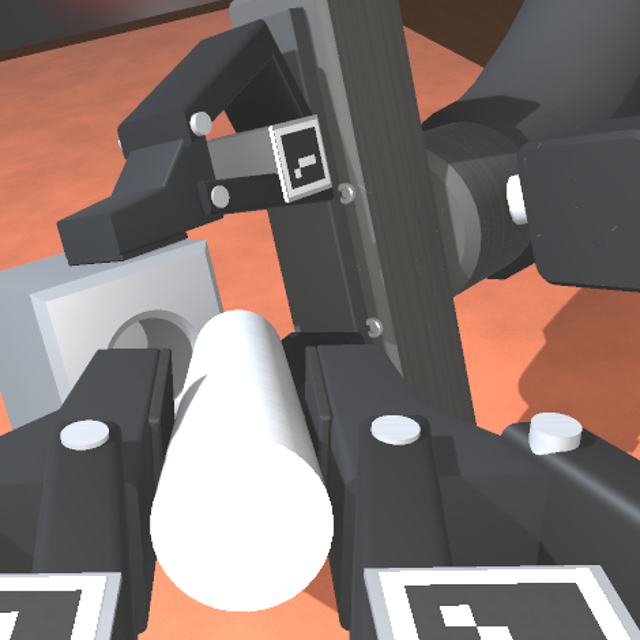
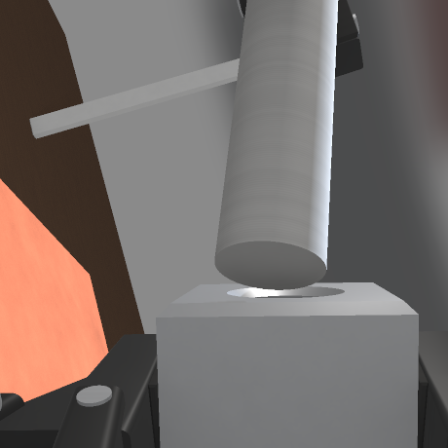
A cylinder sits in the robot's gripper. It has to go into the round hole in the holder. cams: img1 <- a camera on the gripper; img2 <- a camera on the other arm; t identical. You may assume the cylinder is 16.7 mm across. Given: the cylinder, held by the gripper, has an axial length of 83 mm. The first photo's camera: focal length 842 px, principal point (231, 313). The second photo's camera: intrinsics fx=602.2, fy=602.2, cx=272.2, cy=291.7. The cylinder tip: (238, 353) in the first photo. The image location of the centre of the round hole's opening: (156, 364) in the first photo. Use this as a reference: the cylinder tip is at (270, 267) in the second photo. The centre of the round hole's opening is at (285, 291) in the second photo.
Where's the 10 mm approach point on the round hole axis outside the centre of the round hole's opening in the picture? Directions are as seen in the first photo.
(179, 372)
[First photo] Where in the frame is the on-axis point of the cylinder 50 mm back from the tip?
(239, 427)
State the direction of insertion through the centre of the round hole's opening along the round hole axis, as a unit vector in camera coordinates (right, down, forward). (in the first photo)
[-0.48, -0.08, 0.87]
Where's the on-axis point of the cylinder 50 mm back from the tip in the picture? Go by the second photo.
(291, 18)
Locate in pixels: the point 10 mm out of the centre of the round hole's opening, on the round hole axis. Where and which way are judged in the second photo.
(285, 233)
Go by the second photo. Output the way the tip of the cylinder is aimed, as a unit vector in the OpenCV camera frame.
[-0.07, 0.92, -0.39]
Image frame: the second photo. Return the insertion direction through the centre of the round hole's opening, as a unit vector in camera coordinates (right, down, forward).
[0.01, 0.99, 0.10]
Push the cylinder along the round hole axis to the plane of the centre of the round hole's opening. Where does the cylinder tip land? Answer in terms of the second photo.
(270, 301)
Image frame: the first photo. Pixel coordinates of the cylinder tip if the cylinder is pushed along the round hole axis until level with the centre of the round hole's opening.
(225, 350)
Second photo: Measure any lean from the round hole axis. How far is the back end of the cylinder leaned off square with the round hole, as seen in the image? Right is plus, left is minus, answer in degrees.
4.7°
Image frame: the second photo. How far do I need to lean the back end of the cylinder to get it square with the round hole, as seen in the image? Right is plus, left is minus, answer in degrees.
-4.7°
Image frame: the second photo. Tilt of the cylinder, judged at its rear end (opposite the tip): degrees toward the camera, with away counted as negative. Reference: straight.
-29.0°
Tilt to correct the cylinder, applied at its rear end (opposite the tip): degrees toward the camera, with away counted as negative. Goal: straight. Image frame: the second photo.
29.0°
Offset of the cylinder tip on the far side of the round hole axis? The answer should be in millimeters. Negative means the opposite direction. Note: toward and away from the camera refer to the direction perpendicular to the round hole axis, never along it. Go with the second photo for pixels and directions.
-15
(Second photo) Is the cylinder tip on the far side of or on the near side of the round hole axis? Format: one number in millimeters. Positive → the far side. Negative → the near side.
-15
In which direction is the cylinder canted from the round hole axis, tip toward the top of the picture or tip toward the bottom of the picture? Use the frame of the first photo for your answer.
up
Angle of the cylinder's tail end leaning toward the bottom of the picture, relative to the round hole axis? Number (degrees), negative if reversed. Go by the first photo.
11.6
